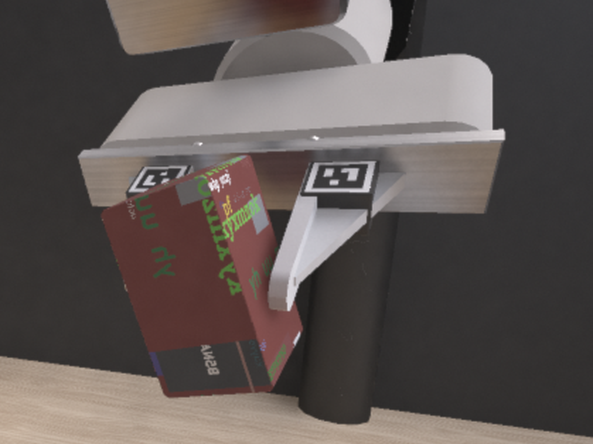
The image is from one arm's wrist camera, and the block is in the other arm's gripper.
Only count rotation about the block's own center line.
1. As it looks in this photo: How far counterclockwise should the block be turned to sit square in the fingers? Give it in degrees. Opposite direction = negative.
-18
